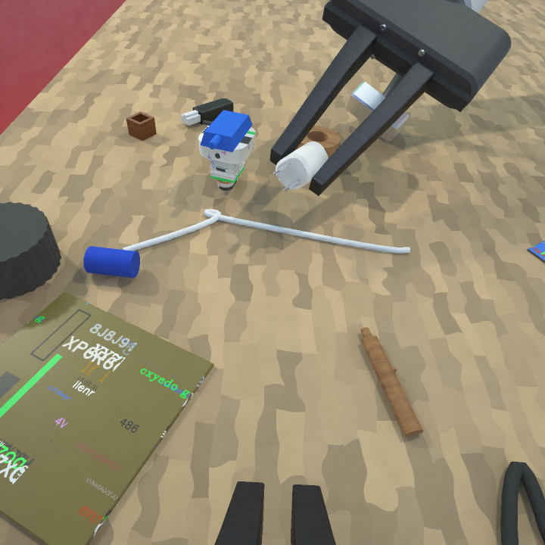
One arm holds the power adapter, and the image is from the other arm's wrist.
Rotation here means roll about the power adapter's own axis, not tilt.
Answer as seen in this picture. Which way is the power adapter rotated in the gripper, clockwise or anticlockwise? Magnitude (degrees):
28 deg clockwise
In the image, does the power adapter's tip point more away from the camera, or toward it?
Toward
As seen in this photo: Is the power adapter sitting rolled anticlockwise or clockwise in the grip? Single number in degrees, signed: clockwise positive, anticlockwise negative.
+28
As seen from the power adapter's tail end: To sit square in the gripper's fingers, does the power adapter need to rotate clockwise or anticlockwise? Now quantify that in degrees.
28 deg clockwise
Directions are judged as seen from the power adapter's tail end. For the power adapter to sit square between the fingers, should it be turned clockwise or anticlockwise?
Clockwise
